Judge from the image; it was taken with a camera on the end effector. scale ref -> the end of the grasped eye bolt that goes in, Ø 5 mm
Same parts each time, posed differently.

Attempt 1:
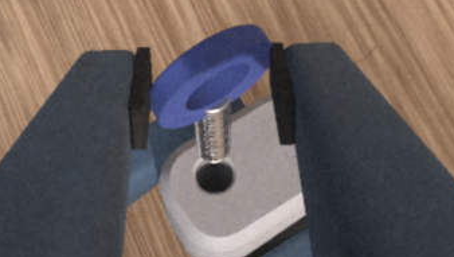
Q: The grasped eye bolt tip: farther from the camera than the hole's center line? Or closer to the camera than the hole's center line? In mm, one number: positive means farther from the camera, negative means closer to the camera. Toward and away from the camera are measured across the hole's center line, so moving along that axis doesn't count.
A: 0.0
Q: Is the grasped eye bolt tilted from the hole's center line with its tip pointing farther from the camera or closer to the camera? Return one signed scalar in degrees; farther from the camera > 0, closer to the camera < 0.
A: 0
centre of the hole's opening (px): (214, 173)
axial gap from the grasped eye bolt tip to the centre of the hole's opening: 14.0 mm

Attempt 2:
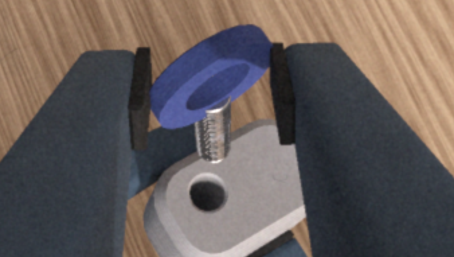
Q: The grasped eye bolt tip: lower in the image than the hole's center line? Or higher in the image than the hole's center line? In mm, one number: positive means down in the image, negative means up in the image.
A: -0.7
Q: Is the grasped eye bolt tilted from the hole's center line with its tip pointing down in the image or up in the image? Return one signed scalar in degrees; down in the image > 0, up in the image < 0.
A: 0
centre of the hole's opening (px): (207, 192)
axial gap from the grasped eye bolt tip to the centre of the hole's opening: 22.8 mm

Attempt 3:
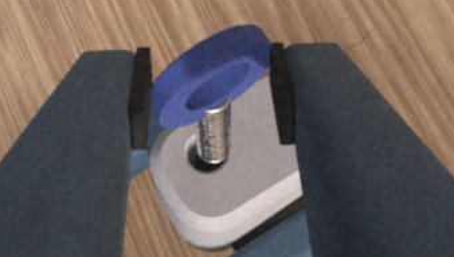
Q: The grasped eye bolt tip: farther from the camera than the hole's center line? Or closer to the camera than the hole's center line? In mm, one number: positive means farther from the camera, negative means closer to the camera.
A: -1.9
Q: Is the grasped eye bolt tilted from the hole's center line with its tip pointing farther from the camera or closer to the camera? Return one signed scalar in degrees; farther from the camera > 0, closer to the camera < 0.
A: 0
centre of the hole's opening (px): (206, 152)
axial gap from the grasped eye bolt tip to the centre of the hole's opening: 8.1 mm

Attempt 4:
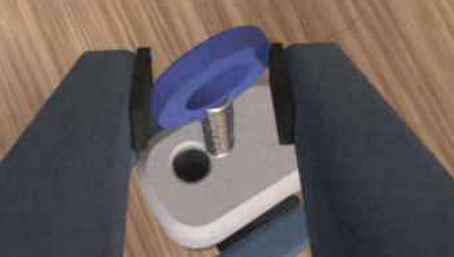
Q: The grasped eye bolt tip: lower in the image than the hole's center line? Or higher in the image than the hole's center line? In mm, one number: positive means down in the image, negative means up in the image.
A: -0.4
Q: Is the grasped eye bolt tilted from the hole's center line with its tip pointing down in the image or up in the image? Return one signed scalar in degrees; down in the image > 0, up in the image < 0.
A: 3
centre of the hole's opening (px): (191, 162)
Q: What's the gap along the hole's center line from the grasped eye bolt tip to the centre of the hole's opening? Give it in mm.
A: Unclear when looking along the axis: about 8 to 24 mm. A look from the side would help.

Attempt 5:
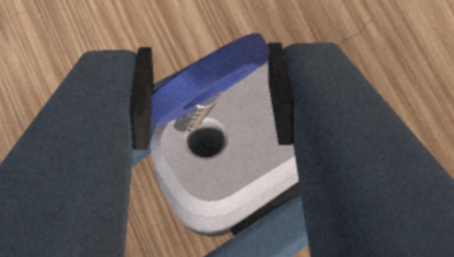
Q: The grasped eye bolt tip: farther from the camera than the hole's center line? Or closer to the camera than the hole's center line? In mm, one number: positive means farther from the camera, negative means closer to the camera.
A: -0.1
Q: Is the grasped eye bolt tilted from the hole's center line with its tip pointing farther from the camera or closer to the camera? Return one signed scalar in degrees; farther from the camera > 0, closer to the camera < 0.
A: 11
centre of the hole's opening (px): (205, 138)
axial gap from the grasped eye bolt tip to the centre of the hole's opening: 11.2 mm

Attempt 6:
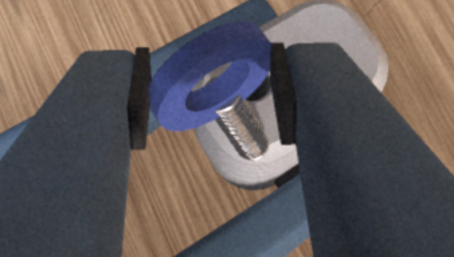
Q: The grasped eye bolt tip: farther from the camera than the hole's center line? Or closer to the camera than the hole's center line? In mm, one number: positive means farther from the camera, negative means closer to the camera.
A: -10.2
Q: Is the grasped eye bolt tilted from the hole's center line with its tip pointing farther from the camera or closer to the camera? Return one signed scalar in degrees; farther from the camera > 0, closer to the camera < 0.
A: 2
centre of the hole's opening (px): (250, 81)
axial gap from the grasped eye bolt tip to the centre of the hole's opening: 0.6 mm

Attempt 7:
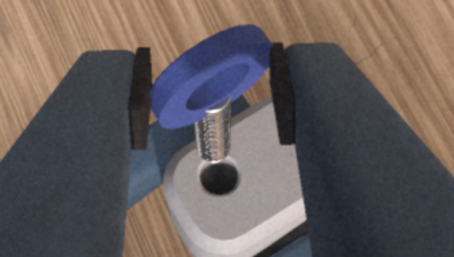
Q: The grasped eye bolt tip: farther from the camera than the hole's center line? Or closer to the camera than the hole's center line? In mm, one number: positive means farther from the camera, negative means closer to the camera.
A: 1.0
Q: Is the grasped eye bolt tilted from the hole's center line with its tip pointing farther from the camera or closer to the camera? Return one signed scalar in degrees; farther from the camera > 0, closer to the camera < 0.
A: 0
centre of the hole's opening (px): (219, 175)
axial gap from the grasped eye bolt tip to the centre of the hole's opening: 11.7 mm

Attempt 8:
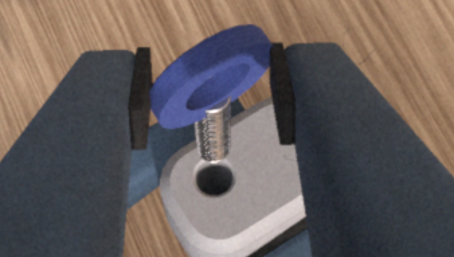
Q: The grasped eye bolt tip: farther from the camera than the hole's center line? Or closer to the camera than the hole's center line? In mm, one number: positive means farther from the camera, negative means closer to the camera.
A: 0.0
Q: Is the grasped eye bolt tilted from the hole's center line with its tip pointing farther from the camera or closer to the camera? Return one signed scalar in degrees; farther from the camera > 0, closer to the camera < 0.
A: 0
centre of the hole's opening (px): (214, 176)
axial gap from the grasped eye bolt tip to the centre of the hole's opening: 15.7 mm
